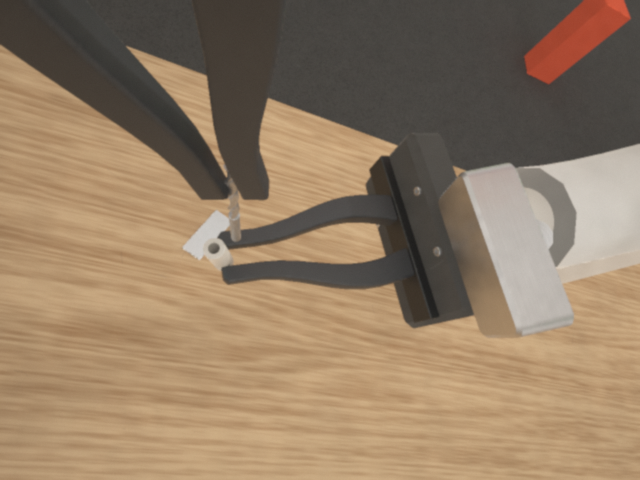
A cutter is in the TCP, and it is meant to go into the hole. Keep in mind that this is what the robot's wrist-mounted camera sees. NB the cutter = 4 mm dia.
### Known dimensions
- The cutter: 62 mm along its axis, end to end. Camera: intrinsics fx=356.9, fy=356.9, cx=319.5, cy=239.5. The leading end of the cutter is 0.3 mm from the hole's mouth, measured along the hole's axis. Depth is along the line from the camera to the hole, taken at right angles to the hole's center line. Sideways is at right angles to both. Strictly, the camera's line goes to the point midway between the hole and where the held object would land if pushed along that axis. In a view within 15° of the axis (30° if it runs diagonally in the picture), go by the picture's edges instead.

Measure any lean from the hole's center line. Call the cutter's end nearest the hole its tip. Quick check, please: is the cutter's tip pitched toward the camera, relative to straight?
No
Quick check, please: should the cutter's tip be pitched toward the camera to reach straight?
Yes
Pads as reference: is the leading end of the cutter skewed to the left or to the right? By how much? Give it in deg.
left, 12.4 degrees
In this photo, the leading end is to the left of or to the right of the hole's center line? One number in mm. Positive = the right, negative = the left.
10.2
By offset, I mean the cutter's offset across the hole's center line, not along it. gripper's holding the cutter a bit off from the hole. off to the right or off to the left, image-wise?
to the right
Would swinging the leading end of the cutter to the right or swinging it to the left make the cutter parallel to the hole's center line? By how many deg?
right, 5.3 degrees
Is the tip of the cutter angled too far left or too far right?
Too far left
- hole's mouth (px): [213, 248]
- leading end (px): [236, 237]
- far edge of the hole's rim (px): [211, 243]
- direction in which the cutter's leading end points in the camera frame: [-0.19, 0.28, 0.94]
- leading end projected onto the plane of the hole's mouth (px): [236, 237]
